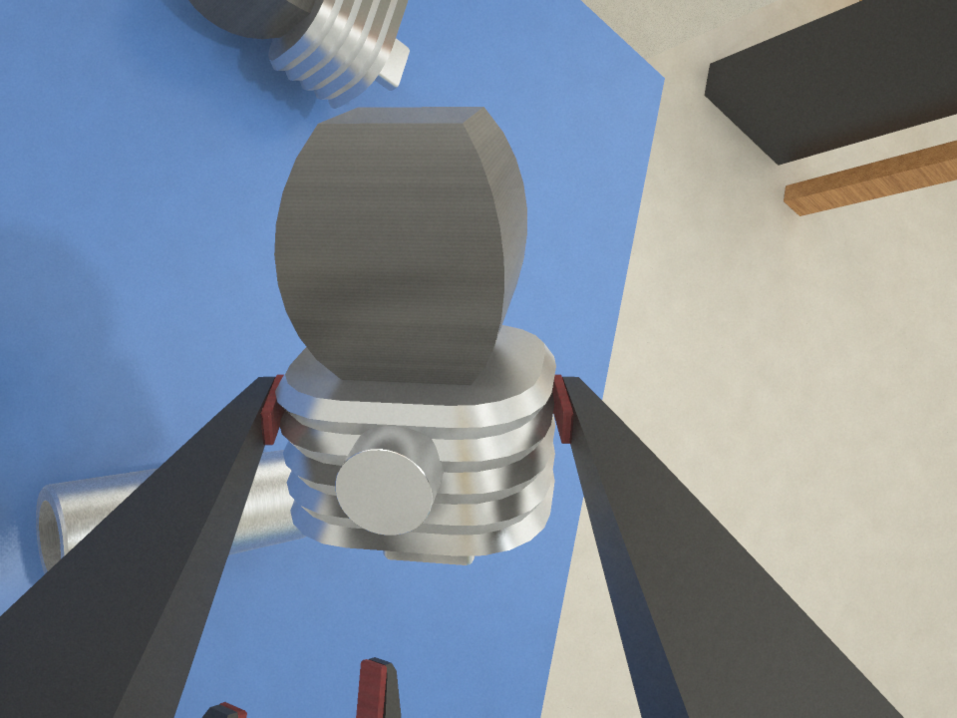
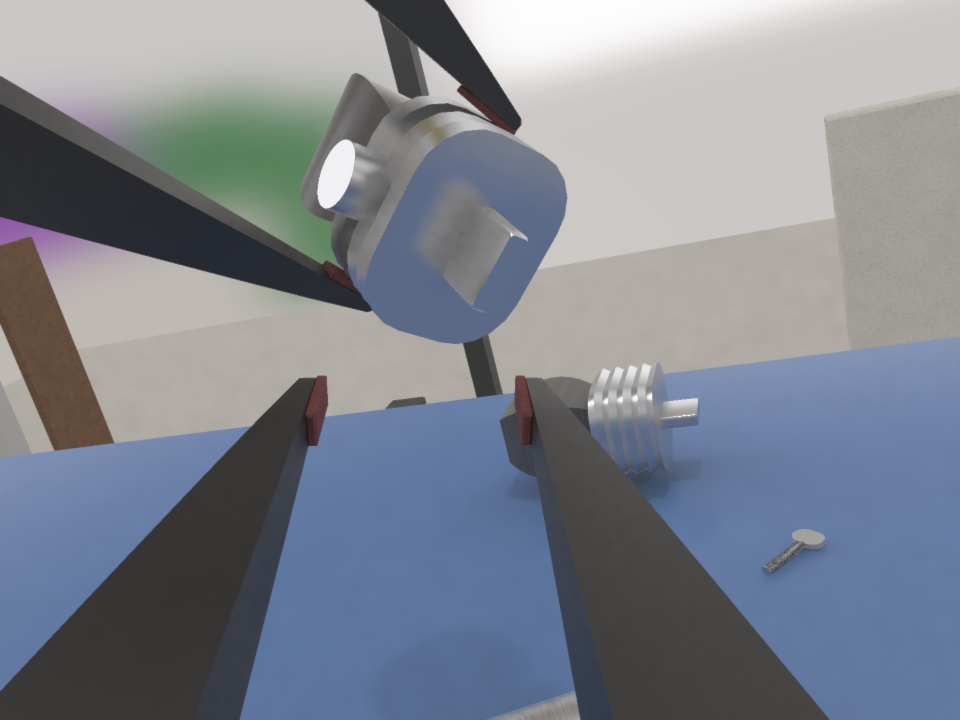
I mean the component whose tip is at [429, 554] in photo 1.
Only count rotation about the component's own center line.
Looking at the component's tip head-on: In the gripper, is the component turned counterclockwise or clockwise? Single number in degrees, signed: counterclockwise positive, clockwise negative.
11
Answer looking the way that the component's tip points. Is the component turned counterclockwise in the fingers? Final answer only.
No
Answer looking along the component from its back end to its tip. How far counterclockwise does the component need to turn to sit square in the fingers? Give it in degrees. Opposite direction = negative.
11
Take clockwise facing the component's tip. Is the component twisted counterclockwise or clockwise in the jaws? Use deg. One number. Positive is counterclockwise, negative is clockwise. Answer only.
11
